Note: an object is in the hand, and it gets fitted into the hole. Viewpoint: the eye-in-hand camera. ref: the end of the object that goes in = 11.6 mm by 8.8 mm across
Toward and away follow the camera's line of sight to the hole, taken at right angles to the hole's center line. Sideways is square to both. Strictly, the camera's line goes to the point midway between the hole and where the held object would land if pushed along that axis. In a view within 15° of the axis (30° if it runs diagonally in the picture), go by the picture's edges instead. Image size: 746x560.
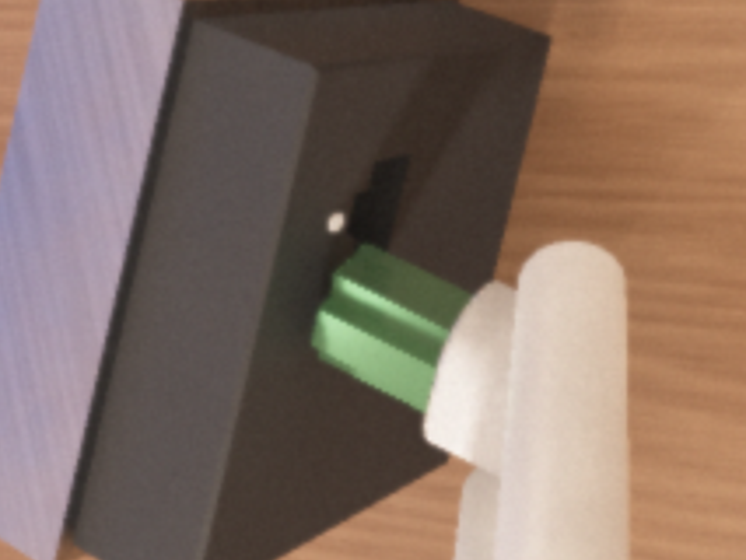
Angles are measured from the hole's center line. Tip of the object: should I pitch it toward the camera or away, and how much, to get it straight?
Away, 12°
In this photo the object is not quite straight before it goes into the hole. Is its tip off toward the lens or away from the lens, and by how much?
Toward the lens, 12°
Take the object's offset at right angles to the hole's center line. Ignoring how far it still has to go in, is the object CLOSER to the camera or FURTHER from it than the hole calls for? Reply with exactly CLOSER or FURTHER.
CLOSER
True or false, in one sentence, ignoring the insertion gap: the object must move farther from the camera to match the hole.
True, it must move farther from the camera.
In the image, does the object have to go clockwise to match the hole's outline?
Yes.
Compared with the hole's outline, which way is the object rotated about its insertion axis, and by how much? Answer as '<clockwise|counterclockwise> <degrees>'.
counterclockwise 17
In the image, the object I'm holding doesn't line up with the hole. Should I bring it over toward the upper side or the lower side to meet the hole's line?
upper
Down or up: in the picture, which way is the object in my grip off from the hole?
down
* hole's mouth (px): (381, 208)
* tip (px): (340, 298)
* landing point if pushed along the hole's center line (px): (330, 293)
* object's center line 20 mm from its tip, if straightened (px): (489, 370)
